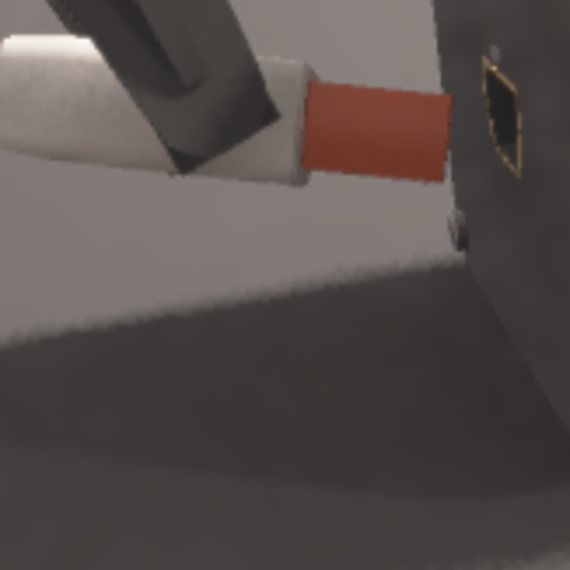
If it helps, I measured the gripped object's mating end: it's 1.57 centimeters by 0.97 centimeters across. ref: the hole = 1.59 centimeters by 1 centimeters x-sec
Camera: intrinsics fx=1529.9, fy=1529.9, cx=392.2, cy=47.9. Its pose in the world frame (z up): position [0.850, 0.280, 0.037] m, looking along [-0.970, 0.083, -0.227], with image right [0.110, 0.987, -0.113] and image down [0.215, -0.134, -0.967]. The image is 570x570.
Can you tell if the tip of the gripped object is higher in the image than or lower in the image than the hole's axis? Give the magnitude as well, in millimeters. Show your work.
Tip at (448,142), hole at (502,118)
Gap along the axis ≈ 6.7 mm
Pushed straight in, it lands at (504,133)
Its miss has a component of 15.2 px toward the bottom of the picture
Scale that way ≈ 8.62 px/mm
Offset = 15.2 / 8.62 = 1.8 mm
Answer: 1.8 mm lower

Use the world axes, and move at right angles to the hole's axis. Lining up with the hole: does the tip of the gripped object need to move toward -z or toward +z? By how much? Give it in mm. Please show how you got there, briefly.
Move toward the bottom of the picture ≈ -1.8 mm, along [0.29, 0.02, -0.96]
Move away from the viewer ≈ -0.6 mm, along [-0.96, -0.05, -0.29]
z: -1.8 × -0.96 + -0.6 × -0.29 = 1.9 mm
Answer: 1.9 mm +z

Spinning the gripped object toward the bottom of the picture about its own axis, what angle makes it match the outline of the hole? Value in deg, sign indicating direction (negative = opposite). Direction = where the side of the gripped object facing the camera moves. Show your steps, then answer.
Across its tip, its midline runs from (443,183) to (452,100)
Matched to the hole, that would run from (443,181) to (452,101)
So it's rolled about 18° toward the top of the picture
Answer: +18

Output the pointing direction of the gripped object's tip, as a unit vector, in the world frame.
[0.16, 0.97, -0.20]

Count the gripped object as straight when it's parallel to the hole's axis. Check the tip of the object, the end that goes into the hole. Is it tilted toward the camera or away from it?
Toward the camera

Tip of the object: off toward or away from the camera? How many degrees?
Toward, 9°

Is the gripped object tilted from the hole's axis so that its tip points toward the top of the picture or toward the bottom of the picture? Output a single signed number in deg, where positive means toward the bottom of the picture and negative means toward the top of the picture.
+15

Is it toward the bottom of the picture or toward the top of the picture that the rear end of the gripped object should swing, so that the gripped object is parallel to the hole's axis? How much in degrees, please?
15° down

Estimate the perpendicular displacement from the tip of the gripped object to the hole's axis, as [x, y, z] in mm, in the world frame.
[0.1, 0.0, 1.9]
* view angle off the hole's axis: 79°
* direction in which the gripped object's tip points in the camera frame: [0.99, 0.10, -0.03]
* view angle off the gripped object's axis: 89°
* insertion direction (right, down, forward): [0.98, -0.15, 0.13]
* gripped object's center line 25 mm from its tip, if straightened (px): (233,175)
